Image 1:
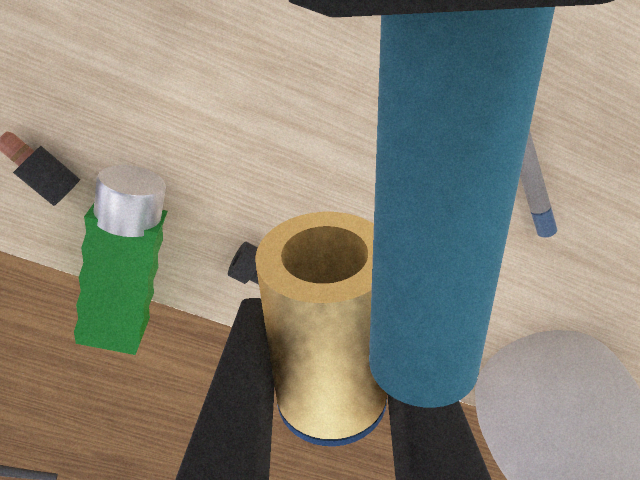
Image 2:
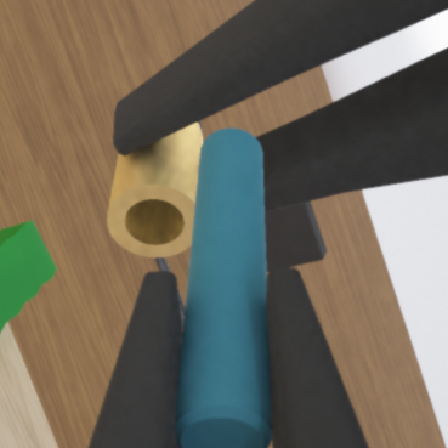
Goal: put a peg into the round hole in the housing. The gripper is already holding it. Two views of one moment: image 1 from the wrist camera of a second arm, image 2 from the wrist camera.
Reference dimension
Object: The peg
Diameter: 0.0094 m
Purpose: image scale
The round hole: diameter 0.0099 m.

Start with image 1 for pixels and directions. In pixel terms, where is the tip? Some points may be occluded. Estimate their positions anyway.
[422, 367]

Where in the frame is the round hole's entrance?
[324, 253]

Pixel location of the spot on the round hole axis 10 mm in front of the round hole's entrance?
[320, 179]

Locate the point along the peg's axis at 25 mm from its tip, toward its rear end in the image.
[454, 100]

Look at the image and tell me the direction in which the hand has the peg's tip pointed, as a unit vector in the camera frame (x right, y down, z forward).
[0.02, 0.80, 0.60]

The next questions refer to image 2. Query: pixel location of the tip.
[231, 151]

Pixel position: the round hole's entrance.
[154, 222]

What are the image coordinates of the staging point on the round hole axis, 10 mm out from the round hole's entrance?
[150, 264]

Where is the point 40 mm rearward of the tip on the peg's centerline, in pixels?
[224, 365]

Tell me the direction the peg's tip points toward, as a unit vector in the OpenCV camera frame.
[0.05, -0.58, 0.81]

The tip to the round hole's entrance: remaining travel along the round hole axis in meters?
0.0016 m

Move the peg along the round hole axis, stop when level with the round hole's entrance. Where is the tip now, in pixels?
[231, 145]

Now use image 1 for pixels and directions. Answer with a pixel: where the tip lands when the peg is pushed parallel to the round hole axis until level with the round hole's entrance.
[421, 379]

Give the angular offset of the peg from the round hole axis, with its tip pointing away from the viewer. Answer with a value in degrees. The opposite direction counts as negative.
-3

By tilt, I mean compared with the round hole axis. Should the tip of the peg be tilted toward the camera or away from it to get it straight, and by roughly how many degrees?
Away from the camera, 3°

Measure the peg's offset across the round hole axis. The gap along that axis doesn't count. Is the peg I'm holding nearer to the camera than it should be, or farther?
It's nearer than it should be.

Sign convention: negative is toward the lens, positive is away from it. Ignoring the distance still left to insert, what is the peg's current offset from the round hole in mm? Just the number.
-17.0

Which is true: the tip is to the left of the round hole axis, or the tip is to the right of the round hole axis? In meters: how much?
right, 0.0098 m

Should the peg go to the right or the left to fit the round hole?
It should go to the left.

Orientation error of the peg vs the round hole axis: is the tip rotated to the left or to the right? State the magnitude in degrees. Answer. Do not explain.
left, 1°

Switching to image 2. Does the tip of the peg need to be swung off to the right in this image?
No.
